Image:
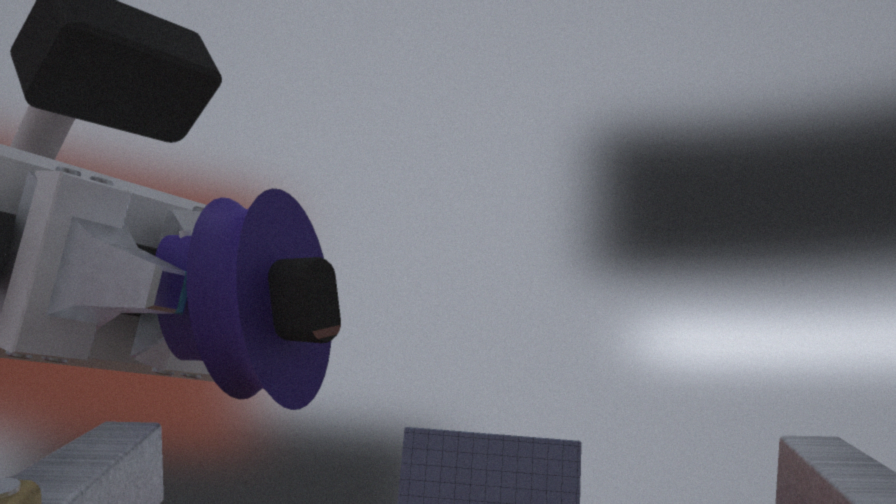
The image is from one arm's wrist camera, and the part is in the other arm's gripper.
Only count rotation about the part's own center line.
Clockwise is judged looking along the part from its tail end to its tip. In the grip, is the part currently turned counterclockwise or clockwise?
Clockwise
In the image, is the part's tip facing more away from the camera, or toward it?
Toward
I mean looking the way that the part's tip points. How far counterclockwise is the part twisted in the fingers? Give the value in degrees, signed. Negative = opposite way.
-19
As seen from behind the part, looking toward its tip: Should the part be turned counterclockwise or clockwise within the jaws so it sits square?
Counterclockwise
